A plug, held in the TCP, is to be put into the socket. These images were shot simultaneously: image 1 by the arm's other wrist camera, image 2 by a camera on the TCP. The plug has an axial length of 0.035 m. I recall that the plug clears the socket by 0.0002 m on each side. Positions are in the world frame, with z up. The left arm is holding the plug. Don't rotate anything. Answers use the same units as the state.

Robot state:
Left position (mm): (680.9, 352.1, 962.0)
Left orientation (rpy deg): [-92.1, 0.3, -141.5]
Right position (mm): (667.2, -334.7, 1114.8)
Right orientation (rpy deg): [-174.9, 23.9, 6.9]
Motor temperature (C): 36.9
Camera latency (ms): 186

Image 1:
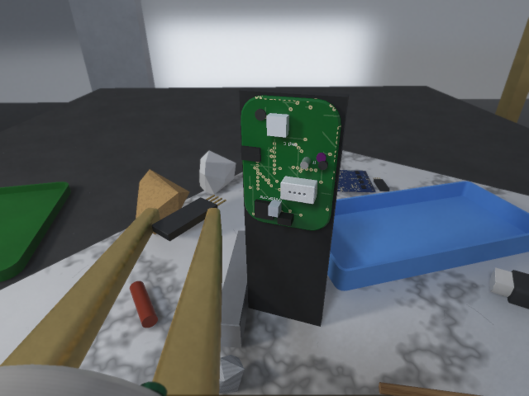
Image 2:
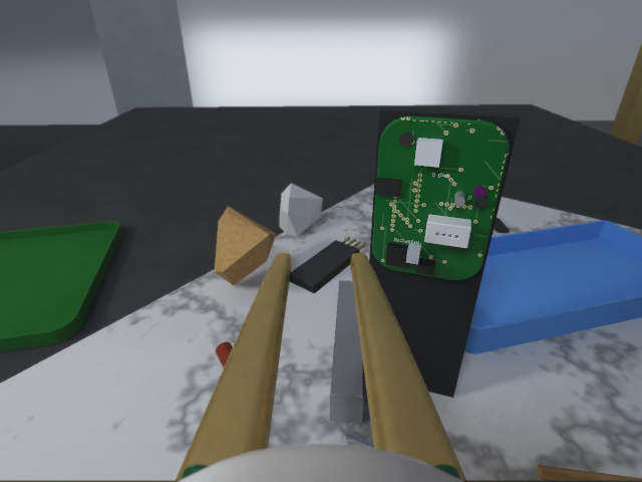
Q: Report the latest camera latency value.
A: 186 ms
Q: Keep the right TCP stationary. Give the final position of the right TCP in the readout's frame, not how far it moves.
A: (667.2, -334.7, 1114.8)
